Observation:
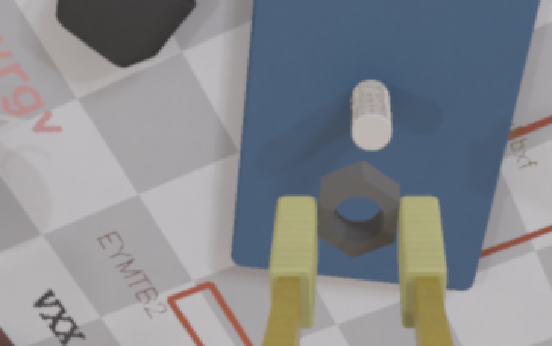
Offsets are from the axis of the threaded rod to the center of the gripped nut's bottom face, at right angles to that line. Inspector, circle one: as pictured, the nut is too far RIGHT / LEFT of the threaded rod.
Left

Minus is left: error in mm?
-2.7 mm

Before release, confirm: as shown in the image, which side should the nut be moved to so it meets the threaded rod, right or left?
Right

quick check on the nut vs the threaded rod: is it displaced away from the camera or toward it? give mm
toward the camera, 2.7 mm

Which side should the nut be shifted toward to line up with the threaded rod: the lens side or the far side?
the far side
